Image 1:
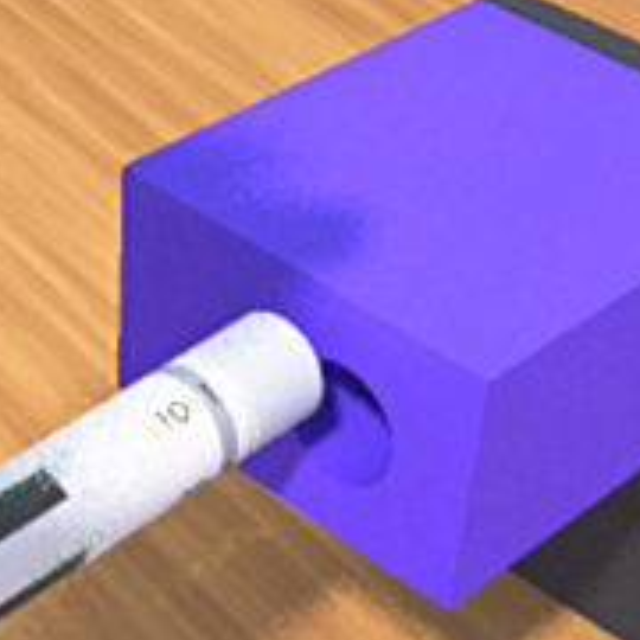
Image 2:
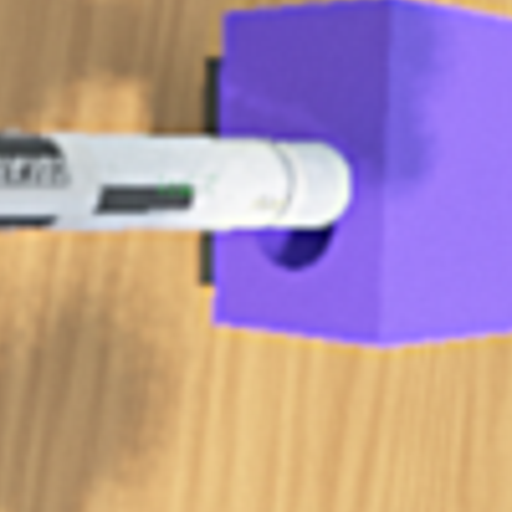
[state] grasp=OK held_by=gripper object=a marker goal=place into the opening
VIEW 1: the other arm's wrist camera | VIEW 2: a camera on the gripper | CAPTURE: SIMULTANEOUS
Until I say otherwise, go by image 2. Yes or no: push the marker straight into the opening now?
No. Shift the marker 5.6 mm down in the image and 5.8 mm away from the camera. Then guide it straight in.
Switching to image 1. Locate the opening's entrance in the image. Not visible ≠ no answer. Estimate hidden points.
(338,423)
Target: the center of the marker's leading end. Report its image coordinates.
(285,360)
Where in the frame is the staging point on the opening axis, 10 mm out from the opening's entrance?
(269,466)
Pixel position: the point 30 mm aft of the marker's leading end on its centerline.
(59,504)
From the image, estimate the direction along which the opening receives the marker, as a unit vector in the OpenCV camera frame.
[0.71, -0.44, 0.55]
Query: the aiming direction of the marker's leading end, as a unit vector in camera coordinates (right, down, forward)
[0.70, -0.48, 0.53]
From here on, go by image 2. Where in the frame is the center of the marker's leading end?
(318,184)
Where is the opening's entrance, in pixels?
(293,222)
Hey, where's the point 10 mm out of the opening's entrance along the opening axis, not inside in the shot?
(250,222)
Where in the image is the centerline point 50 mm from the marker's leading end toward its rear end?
(57,182)
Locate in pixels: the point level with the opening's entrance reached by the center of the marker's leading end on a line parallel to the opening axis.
(327,184)
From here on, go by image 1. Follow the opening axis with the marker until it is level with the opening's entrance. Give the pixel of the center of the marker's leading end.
(301,351)
